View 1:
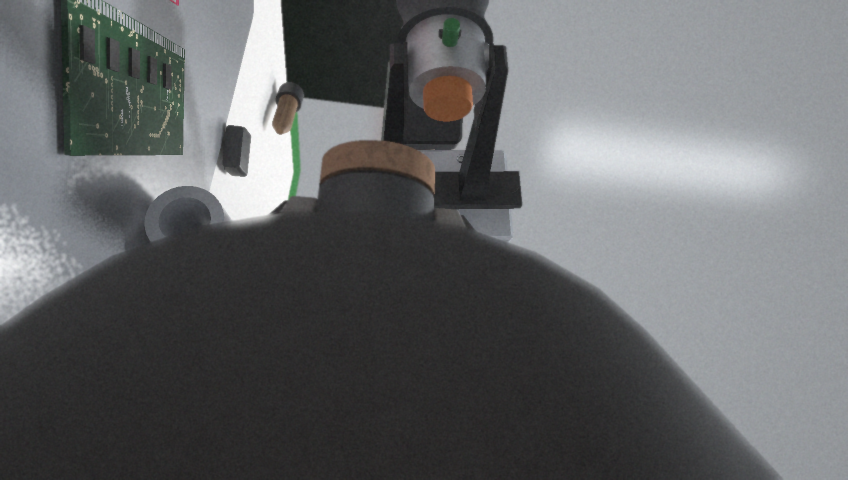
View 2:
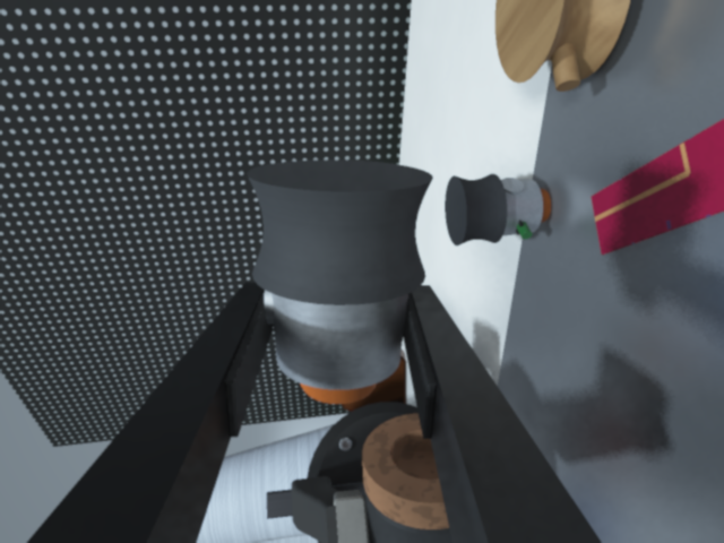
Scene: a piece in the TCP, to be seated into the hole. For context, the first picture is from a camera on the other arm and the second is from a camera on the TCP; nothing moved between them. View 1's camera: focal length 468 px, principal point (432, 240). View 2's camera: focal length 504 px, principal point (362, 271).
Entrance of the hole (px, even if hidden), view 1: (379, 168)
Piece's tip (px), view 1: (448, 108)
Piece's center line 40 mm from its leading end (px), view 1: (443, 5)
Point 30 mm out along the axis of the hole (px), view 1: (386, 75)
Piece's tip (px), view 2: (338, 382)
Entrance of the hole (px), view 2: (426, 452)
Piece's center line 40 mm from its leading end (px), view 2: (340, 183)
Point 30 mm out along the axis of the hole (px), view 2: (427, 339)
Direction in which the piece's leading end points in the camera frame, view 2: [-0.03, 0.94, 0.35]
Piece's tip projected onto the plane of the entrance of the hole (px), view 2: (345, 486)
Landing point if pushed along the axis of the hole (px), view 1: (445, 186)
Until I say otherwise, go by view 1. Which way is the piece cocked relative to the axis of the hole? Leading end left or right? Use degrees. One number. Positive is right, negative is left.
3.9
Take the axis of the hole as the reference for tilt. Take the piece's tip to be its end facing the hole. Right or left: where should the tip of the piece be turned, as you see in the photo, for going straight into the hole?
left
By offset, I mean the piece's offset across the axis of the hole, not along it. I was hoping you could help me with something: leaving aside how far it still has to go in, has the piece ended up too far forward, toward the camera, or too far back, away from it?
back
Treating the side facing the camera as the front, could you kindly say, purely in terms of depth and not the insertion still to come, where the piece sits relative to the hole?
Behind it
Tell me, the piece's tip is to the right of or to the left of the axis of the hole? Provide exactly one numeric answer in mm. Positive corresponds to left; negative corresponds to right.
-19
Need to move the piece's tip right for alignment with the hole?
No
